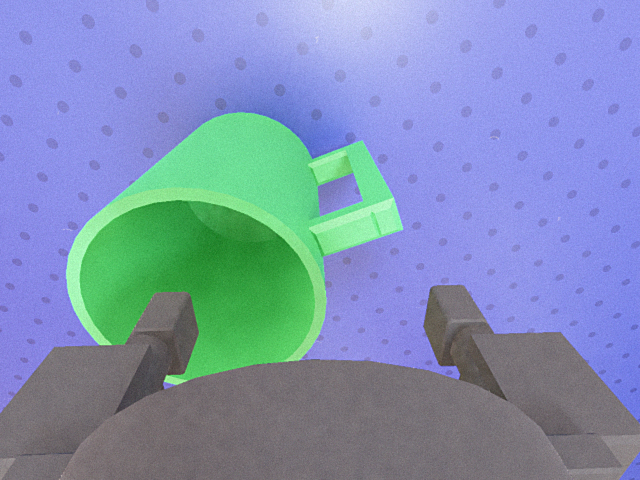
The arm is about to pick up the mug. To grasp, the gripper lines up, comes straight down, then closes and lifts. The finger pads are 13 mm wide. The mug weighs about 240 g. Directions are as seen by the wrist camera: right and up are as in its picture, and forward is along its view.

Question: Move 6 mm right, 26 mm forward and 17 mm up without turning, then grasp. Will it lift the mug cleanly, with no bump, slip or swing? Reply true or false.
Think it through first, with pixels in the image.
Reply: Open fingertips: (238, 249) and (420, 245)
Their height above the table: 84 mm
Way in: clear.
The fingers overlap it by 20 mm from their tips.
Width at the pads: 14 mm
Once gripped, the pads press on it about 10° from head-on.
Weight: about 240 g
Center of mass: (246, 215), 33 mm horizontally from the middle of where it's gripped
The pads can hold that.
Answer: true

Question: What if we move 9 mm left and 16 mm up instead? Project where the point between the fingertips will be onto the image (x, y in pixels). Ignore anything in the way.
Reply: (278, 254)

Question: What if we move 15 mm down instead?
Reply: (311, 363)

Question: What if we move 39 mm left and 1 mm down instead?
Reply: (172, 313)

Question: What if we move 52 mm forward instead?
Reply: (314, 286)

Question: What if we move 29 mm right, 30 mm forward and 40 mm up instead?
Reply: (393, 184)

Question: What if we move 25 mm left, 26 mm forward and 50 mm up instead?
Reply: (240, 152)

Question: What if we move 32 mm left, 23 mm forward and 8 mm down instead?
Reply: (218, 320)
